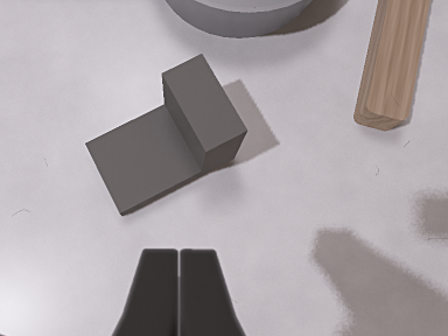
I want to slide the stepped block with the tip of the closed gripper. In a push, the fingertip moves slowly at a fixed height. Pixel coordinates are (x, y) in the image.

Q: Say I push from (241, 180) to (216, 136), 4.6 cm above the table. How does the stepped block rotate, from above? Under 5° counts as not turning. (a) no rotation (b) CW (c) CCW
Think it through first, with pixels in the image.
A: In the image, it goes mostly up.
The center of mass is at (180, 134). Projected to the push's height, it's at (180, 122).
The push's line passes right of the center of mass.
Pushing up, right of the center of mass, turns it counterclockwise.
Answer: c
